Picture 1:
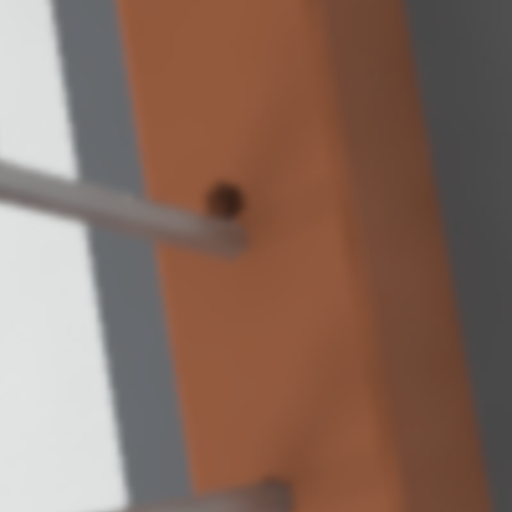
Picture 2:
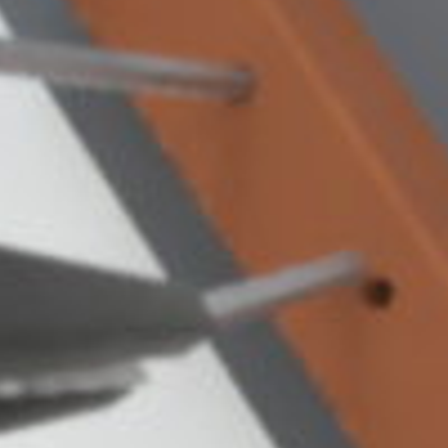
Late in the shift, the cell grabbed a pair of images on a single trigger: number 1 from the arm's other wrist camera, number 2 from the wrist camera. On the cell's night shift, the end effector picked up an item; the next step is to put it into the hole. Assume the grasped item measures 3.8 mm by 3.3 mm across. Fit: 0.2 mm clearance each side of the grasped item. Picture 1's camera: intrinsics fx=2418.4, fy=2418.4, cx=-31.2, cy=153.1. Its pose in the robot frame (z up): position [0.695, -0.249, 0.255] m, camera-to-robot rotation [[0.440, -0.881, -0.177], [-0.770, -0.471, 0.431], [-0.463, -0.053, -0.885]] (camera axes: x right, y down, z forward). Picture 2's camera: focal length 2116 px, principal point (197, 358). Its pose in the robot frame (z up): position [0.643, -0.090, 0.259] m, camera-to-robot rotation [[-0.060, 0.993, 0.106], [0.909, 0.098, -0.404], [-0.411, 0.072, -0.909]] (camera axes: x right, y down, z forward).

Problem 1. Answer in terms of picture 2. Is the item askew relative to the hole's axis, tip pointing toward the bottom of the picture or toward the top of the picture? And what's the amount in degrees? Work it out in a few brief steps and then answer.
Tip at (354, 265)
30 mm back along its center line: (265, 294)
If it were straight, that would be at (251, 275)
The difference has a component of 20.7 px toward the bottom of the picture
At about 10.02 px/mm, that's 20.7 / 10.02 = 2.1 mm
Its back end leans asin(2.1 / 30) = 4° that way, so its tip points toward the top of the picture
Final answer: Up, 4°
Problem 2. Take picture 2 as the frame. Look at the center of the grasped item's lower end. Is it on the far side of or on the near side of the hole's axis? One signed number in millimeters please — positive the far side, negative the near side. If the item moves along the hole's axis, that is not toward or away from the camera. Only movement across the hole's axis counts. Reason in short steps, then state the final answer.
Picture 2: tip at (354, 265), hole at (376, 293)
Picture 1: tip at (232, 241), hole at (224, 202)
Let g be the gap along the axis, d the offset away from picture 2's camera, and s the offset downward in picture 2
s ≈ -3.4 mm
In picture 2 it looks 2.0 mm out along the axis: 0.34 g + 0.94 d + 0.02 s = 2.0
In picture 1 it looks -1.1 mm out along the axis: 0.37 g - 0.91 d - 0.2 s = -1.1
Solving: g = 0.3 mm, d = 2.1 mm
Final answer: +2.1
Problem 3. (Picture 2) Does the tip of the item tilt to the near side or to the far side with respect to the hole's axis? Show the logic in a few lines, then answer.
If it were straight, the item would be seen about 20° from end-on
It's seen about 18° from end-on
Its back end leans 20 - 18 = 2° to the near side, so its tip points to the far side
Final answer: Far side
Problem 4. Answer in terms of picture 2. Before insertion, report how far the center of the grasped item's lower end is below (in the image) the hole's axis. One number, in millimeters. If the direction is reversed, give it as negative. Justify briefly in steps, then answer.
Tip at (354, 265), hole at (376, 293)
Gap along the axis ≈ 0.3 mm
Pushed straight in, it lands at (355, 265)
Its miss has a component of 29.9 px toward the top of the picture
Scale that way ≈ 8.87 px/mm
Offset = 29.9 / 8.87 = 3.4 mm
Final answer: -3.4
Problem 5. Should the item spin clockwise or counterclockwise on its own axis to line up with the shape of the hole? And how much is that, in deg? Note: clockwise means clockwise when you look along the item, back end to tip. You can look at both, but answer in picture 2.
Can't tell exactly from this view: somewhere between 27° clockwise and 6° counterclockwise. A closer look or another angle would help.
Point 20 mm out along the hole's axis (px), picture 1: (142, 194)
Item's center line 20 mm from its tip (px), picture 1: (147, 219)
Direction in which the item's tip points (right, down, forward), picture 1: [0.48, 0.13, 0.87]
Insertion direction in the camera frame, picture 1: [0.46, 0.05, 0.88]
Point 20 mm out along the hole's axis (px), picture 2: (312, 302)
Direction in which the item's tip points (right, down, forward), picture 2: [0.37, -0.14, 0.92]
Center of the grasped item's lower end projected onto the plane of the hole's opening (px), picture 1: (233, 241)
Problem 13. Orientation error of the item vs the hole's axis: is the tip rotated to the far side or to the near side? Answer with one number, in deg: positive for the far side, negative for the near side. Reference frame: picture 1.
-1
